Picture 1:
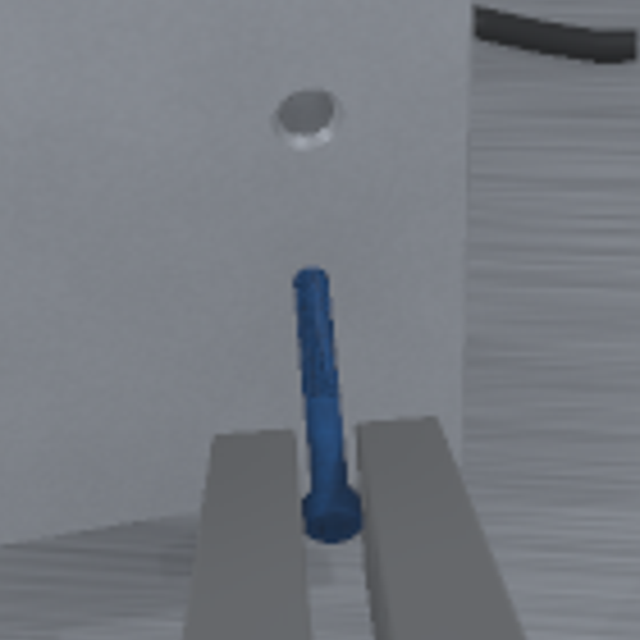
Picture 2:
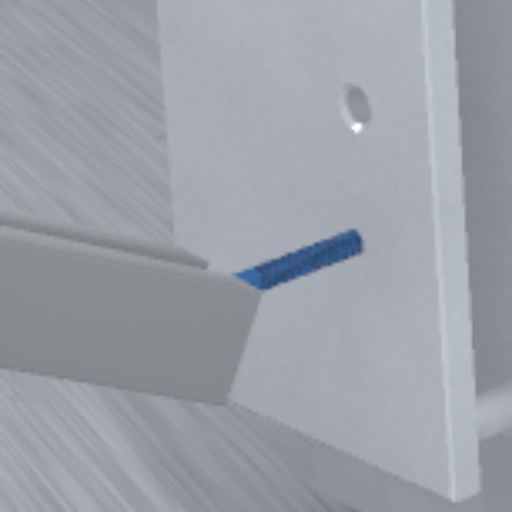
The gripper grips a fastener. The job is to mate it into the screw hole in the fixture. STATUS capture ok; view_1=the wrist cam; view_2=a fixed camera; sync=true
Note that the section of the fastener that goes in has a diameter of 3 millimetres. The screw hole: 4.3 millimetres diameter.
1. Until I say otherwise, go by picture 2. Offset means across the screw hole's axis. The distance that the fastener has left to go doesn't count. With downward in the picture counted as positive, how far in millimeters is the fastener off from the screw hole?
+14.2 mm

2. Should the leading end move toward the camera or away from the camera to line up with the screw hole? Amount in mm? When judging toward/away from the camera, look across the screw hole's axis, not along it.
7.7 mm toward

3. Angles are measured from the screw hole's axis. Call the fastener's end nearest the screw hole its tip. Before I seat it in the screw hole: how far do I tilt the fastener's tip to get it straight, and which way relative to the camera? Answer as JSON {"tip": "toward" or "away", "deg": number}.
{"tip": "away", "deg": 7}

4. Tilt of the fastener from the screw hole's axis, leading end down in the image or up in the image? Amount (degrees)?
0°
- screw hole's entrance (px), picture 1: (308, 119)
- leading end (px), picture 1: (310, 278)
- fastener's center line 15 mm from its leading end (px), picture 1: (323, 418)
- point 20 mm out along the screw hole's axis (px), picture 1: (359, 299)
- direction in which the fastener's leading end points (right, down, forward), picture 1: [-0.05, -0.83, 0.55]
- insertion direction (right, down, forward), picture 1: [-0.16, -0.79, 0.60]
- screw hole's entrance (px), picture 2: (354, 107)
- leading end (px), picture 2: (356, 241)
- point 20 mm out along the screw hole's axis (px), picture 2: (214, 155)
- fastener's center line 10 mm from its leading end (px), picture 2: (283, 269)
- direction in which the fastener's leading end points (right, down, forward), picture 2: [0.81, -0.23, 0.54]
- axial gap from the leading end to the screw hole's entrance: 0.3 mm
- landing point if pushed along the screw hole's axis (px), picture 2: (359, 240)
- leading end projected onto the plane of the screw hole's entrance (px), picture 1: (309, 275)

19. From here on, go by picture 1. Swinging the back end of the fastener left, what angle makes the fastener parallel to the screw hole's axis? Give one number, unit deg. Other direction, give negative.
-7

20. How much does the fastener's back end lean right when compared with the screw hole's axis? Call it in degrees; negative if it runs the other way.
-7
